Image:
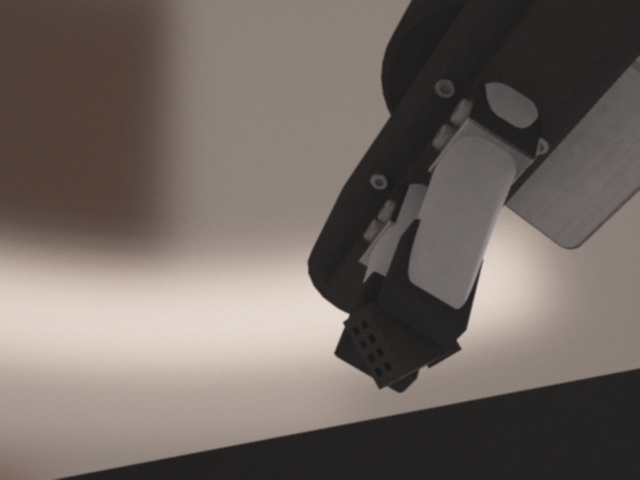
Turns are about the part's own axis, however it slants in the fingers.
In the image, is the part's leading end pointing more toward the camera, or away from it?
Toward
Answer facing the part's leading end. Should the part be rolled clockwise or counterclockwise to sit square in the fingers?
Counterclockwise
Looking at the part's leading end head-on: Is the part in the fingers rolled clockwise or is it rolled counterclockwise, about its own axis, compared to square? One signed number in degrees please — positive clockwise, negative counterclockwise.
10
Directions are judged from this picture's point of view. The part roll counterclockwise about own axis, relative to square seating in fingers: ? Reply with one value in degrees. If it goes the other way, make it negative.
-10
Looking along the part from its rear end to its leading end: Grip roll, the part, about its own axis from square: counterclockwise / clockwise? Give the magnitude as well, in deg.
Counterclockwise, 10°
